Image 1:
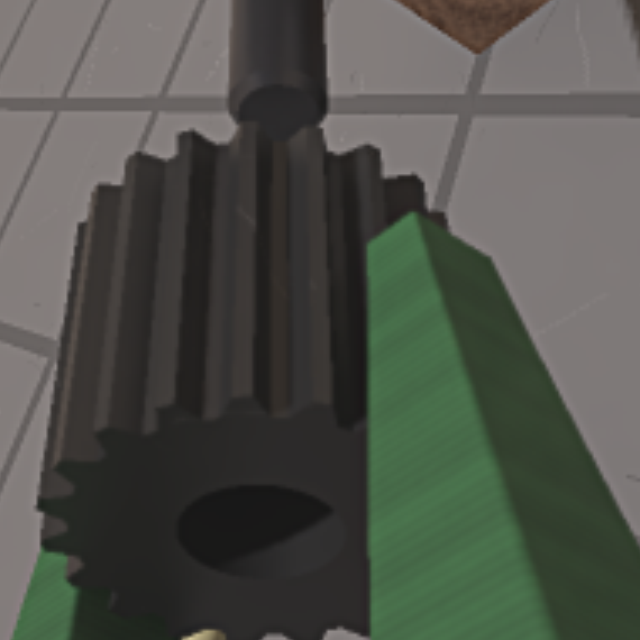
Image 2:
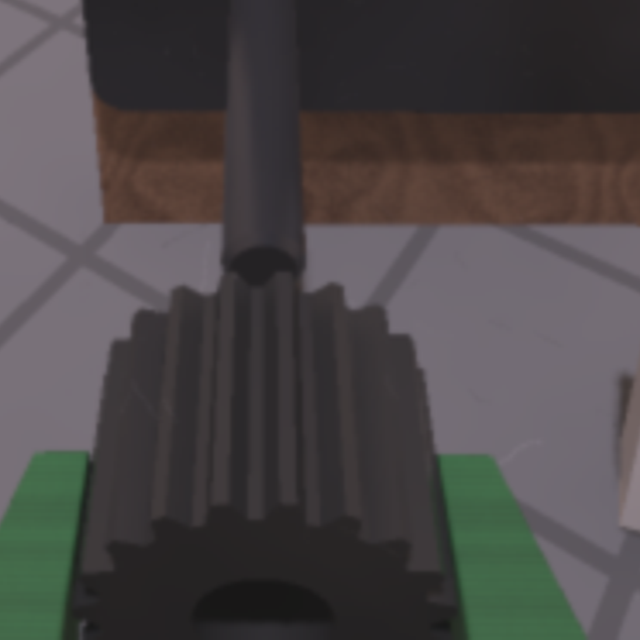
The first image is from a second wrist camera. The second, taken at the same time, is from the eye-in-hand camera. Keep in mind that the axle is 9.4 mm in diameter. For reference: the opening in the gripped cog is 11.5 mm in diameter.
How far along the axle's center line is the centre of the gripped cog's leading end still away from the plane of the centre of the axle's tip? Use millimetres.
15.0 mm
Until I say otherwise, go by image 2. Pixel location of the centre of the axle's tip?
[263, 270]
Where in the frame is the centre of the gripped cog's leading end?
[263, 384]
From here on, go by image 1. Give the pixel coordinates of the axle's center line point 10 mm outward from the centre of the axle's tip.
[279, 208]
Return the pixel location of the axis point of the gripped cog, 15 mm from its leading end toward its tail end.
[261, 442]
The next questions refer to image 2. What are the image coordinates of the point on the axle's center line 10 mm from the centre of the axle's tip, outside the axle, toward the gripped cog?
[264, 350]
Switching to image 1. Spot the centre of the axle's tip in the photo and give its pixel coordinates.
[278, 113]
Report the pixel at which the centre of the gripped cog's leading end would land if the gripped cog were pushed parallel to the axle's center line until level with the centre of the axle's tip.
[263, 104]
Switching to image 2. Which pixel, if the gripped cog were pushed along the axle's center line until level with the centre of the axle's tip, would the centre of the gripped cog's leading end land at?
[263, 258]
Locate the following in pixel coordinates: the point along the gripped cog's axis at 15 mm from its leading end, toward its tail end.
[263, 544]
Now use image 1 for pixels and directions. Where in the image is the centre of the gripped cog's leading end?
[263, 252]
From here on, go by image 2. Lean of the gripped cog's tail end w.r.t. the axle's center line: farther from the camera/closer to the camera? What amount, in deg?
0 degrees
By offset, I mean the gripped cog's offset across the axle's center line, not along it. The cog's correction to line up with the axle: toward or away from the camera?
Away
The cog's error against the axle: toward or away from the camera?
Toward
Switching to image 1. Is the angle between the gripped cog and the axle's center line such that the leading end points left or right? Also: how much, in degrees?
0 degrees
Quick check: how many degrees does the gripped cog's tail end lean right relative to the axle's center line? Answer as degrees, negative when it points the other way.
0
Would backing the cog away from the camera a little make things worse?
No
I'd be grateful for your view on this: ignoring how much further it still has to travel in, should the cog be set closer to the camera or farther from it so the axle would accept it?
farther
